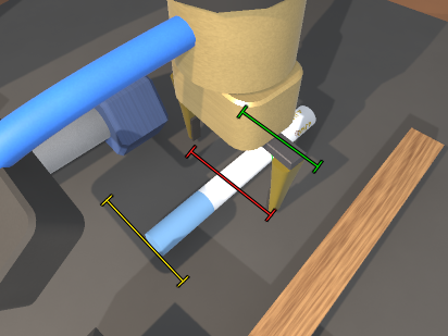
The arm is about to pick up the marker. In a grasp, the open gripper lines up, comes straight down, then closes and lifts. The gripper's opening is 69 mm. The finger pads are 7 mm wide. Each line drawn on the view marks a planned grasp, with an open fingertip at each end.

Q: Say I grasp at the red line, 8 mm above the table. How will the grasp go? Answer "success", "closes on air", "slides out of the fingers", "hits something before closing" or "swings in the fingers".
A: success
